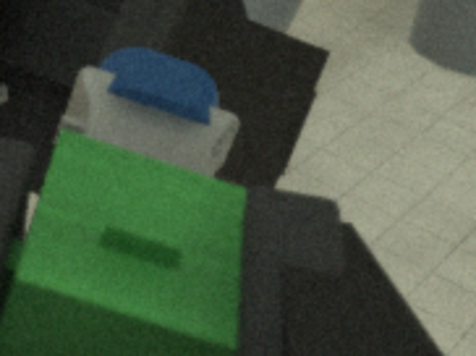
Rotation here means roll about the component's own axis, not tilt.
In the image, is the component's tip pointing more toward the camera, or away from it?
Away

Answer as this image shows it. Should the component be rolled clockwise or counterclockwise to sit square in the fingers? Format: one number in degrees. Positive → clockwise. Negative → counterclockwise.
-9

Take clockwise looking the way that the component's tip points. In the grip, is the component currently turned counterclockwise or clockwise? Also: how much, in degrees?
9 degrees clockwise

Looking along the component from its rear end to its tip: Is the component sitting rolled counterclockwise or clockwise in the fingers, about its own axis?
Clockwise
